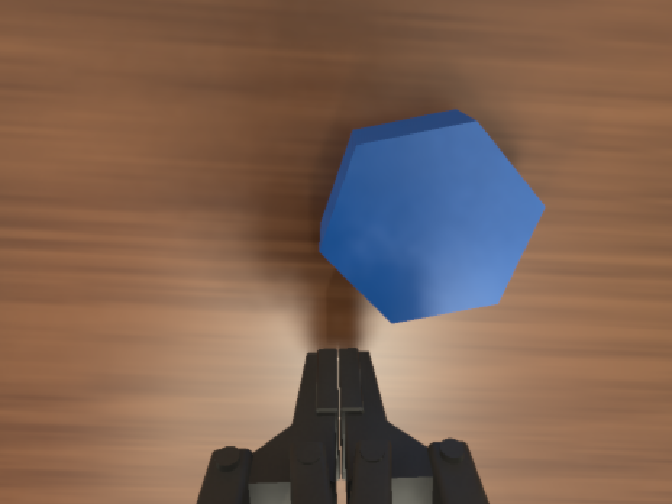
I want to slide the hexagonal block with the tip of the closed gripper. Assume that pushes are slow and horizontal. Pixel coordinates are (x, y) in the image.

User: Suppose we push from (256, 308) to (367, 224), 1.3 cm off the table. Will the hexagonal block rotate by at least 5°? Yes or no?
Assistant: Yes
